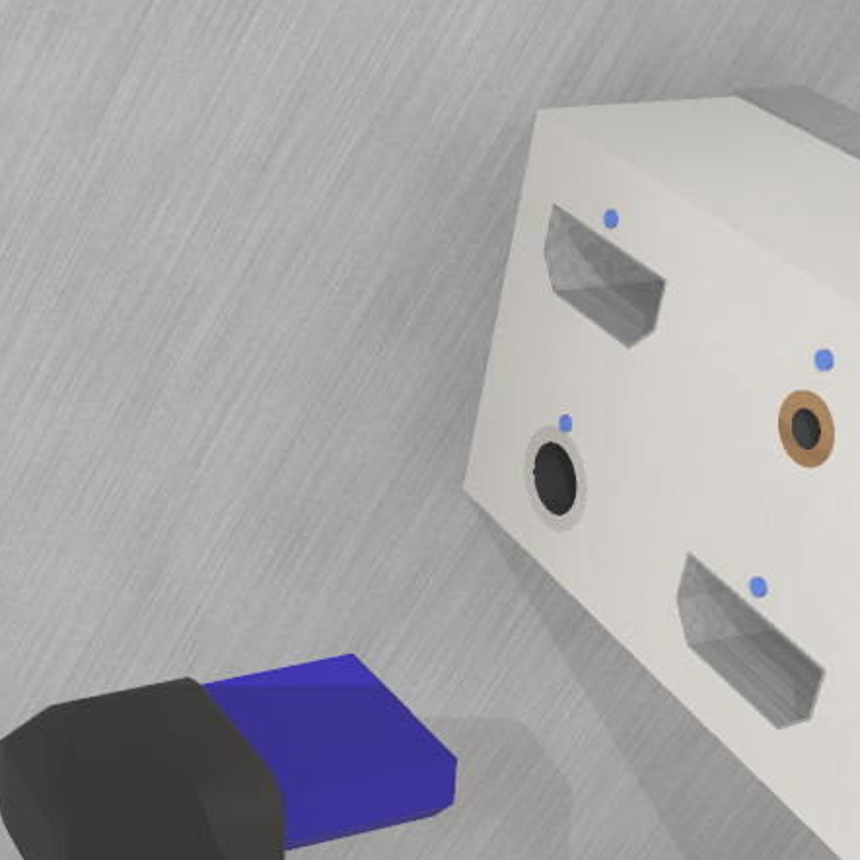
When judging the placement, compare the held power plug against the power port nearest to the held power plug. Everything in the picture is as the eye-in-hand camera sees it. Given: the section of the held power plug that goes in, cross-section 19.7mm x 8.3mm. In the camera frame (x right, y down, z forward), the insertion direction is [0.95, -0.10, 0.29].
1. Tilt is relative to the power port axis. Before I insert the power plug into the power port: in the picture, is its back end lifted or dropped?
Dropped

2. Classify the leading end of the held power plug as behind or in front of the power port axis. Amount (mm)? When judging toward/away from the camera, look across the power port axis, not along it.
4.3 mm behind

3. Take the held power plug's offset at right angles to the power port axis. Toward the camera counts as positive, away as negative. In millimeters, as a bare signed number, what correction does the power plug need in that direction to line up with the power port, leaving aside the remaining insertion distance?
4.3

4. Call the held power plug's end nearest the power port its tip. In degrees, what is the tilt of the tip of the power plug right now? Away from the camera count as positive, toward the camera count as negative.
-2°

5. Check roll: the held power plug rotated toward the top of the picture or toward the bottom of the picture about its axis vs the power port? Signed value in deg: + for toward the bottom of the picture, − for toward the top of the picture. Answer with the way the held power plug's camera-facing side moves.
-7

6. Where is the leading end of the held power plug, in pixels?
(402, 739)

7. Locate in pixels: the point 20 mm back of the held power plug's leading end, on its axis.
(210, 782)

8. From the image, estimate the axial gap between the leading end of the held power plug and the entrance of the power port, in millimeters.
36.8

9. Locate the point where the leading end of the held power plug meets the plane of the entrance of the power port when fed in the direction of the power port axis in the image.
(723, 684)
